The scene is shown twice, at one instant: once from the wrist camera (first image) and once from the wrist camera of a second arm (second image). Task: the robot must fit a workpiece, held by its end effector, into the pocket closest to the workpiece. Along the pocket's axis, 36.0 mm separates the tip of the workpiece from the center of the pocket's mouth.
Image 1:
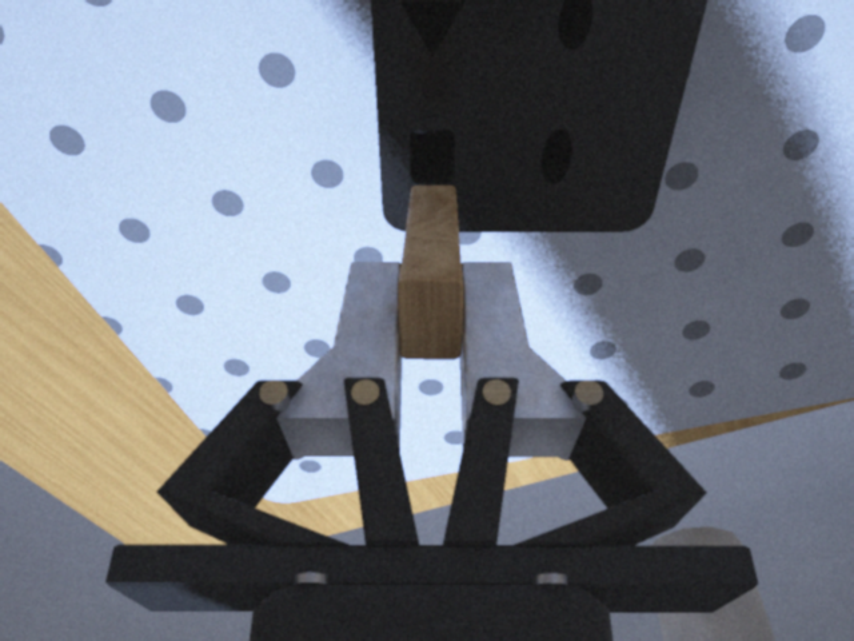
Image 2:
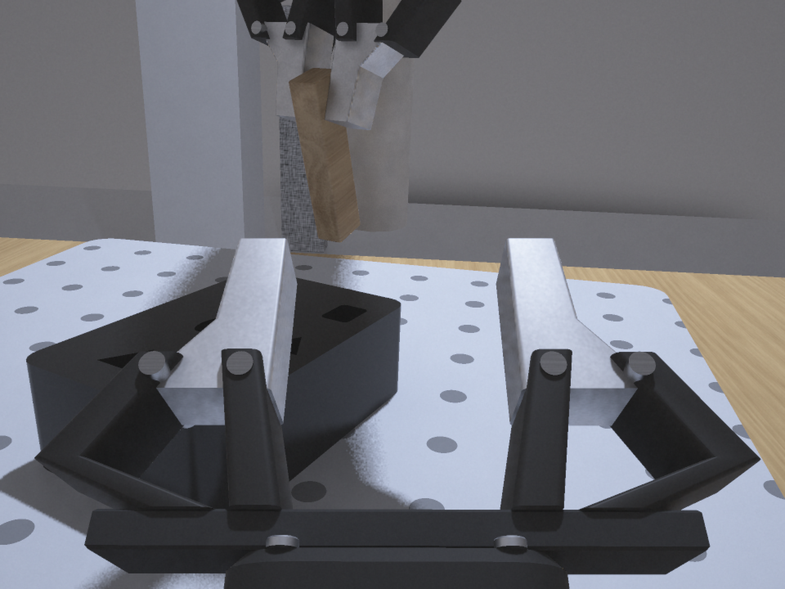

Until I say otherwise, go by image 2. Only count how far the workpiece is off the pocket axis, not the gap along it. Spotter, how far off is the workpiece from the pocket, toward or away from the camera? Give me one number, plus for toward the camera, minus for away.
+3.4 mm
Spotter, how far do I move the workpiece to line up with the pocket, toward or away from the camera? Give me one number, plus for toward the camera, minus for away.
-3.4 mm
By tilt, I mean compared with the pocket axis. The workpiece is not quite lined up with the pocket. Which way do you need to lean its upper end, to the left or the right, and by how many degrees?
To the right, 9°
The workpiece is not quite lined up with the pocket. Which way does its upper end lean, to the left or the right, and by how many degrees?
To the left, 9°
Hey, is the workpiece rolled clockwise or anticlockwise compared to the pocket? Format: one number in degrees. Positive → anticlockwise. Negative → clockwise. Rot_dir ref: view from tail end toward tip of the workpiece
0
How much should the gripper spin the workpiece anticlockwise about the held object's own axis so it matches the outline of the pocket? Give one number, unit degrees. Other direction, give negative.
0
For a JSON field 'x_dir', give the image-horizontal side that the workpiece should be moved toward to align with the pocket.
right
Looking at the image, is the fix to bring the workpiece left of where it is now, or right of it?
The fix is to bring it right.
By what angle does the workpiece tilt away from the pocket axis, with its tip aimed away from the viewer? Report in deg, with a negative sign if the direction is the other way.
15
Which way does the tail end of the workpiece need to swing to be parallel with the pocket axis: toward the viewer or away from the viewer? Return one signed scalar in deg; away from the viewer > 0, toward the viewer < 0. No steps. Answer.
15
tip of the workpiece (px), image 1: [433, 215]
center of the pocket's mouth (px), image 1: [432, 157]
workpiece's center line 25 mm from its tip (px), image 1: [432, 249]
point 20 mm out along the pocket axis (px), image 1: [432, 194]
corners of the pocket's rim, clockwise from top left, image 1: [409, 129], [455, 129], [453, 183], [410, 183]
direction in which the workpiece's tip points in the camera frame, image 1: [0.02, -0.44, 0.90]
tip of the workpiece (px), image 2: [339, 231]
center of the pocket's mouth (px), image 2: [344, 313]
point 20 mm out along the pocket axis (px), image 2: [345, 267]
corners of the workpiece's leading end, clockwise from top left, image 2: [316, 238], [338, 219], [361, 224], [340, 243]
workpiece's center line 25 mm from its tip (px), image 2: [329, 173]
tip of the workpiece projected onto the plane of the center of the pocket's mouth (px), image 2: [338, 316]
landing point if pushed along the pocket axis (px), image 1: [433, 144]
